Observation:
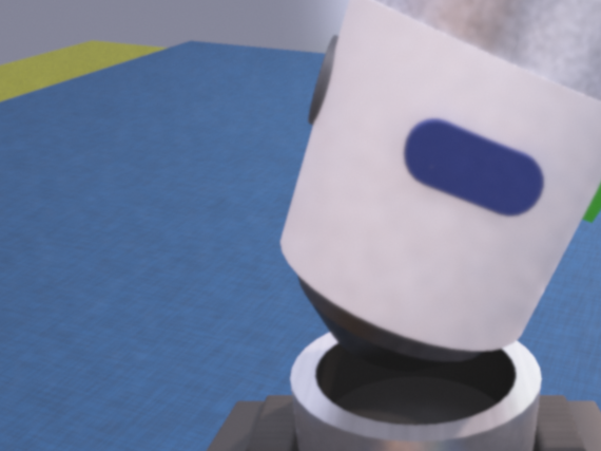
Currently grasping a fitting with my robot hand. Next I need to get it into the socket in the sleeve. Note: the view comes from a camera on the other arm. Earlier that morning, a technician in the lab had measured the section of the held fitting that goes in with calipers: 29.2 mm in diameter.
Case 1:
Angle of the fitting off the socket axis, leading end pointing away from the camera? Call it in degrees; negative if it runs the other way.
0.8
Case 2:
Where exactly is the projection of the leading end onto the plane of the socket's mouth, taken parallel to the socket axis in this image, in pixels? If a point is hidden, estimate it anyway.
(382, 360)
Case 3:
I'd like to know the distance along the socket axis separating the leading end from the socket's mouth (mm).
3.7
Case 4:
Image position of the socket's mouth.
(415, 367)
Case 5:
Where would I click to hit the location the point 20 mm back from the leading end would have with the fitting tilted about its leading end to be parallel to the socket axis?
(377, 206)
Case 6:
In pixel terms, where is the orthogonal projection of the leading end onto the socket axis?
(415, 345)
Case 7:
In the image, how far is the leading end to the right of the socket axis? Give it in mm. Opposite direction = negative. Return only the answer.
-5.0
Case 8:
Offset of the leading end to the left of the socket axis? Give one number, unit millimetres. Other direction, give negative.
5.0
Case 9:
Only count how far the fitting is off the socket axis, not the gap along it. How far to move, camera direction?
2.3 mm toward the camera.
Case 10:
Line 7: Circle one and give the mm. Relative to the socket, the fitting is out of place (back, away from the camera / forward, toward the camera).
Back, away from the camera, 2.3 mm
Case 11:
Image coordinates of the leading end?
(381, 338)
